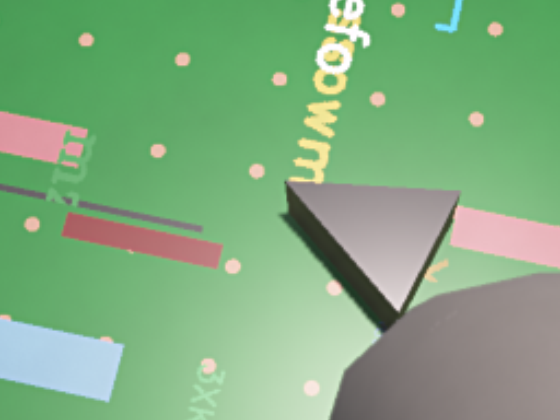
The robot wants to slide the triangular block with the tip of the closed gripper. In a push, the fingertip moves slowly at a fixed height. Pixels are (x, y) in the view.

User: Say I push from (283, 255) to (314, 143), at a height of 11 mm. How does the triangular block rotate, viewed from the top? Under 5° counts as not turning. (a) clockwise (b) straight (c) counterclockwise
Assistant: a
